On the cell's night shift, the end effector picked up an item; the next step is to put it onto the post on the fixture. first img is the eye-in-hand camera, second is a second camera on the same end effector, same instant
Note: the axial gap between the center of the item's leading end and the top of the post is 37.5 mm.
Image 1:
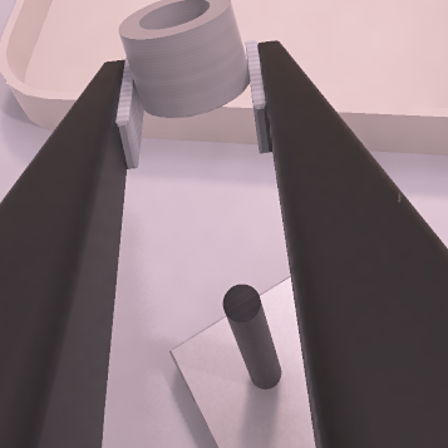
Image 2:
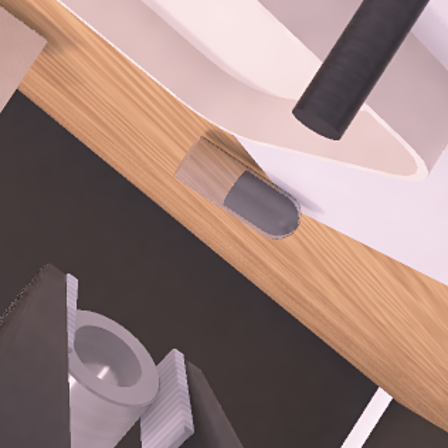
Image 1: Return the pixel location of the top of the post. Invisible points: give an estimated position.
(241, 302)
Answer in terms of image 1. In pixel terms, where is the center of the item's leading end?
(196, 90)
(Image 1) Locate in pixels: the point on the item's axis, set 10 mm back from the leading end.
(179, 31)
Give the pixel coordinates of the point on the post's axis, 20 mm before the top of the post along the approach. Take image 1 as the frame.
(224, 253)
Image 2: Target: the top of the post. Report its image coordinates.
(316, 124)
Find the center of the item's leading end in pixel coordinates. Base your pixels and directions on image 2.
(107, 355)
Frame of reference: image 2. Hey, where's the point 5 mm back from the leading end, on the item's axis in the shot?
(88, 379)
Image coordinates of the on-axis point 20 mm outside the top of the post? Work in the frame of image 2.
(224, 266)
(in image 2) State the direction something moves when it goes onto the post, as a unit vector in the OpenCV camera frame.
[0.55, -0.84, 0.04]
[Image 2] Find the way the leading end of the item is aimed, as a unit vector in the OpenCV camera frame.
[0.52, -0.72, -0.46]
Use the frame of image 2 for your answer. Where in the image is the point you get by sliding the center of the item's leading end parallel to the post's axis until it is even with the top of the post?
(255, 126)
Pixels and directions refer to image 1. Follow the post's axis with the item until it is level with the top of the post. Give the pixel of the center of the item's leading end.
(231, 205)
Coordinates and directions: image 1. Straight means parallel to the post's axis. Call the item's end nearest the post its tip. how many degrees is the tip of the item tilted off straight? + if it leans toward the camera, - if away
+29°
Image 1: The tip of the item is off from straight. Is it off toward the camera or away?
toward
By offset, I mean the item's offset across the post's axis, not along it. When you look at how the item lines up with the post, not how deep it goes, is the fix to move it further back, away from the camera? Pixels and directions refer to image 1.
No
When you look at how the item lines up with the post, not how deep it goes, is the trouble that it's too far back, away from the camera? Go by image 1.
Yes
